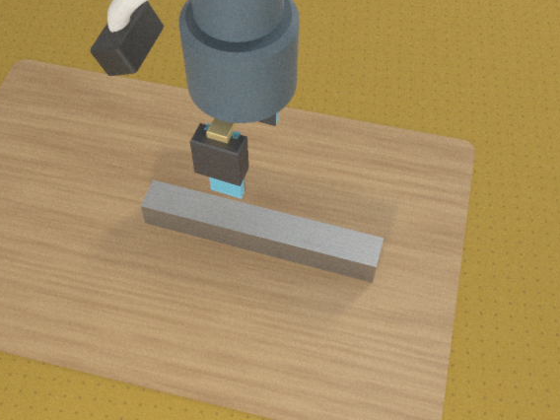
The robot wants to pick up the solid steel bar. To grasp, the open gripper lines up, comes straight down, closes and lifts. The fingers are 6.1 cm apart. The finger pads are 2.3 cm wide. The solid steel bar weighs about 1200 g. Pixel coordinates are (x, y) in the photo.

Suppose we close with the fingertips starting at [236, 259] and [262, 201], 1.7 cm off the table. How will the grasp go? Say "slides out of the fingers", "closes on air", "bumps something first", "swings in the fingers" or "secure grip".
secure grip
